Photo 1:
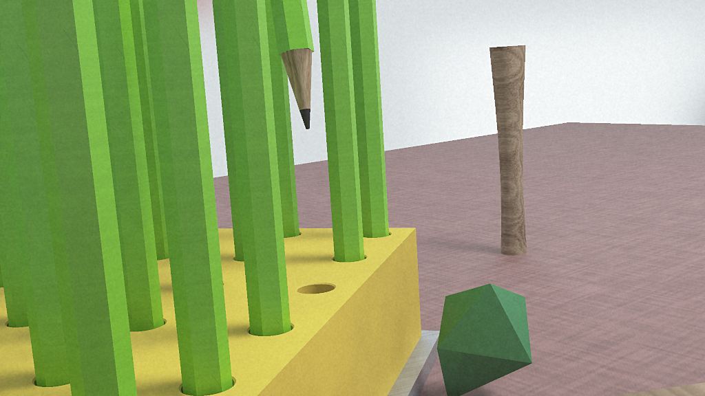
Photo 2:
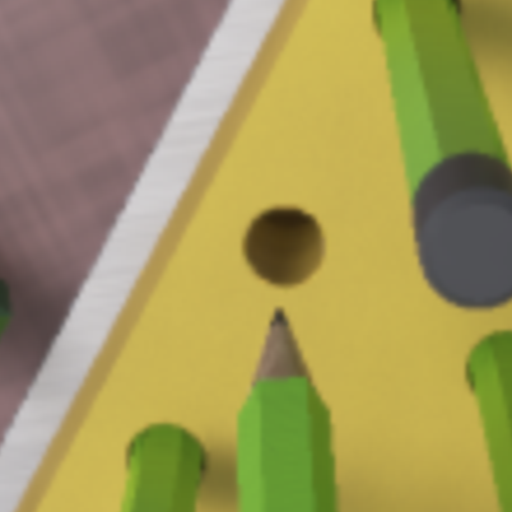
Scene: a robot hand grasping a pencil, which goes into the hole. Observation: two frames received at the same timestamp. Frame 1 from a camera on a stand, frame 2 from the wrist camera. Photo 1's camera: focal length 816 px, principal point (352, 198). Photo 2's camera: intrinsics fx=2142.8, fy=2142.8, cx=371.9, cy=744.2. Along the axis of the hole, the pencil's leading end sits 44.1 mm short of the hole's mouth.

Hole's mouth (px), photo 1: (315, 288)
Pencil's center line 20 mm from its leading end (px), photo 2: (283, 411)
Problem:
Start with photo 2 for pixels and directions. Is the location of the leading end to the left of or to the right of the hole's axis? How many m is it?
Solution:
0.000 m
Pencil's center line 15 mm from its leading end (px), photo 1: (299, 72)
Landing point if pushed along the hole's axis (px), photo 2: (283, 210)
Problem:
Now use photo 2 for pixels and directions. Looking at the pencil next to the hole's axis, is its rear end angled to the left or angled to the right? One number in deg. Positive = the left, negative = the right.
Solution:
-2
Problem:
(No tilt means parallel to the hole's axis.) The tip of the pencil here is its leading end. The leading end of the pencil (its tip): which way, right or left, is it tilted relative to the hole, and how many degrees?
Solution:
Left, 2°
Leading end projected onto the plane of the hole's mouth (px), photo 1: (319, 292)
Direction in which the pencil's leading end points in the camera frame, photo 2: [-0.06, -0.67, 0.74]
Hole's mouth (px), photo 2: (285, 247)
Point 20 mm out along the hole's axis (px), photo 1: (310, 216)
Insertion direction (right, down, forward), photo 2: [-0.03, -0.47, 0.88]
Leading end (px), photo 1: (307, 128)
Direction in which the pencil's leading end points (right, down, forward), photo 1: [0.15, 0.99, -0.06]
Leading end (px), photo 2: (279, 311)
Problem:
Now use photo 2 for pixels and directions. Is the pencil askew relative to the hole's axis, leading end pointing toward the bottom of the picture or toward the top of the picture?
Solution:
Up
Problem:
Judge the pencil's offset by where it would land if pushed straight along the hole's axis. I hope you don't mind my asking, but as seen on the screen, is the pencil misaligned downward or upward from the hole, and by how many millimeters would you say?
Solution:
Upward, 5 mm
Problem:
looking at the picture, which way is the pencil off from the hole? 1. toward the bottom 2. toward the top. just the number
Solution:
2
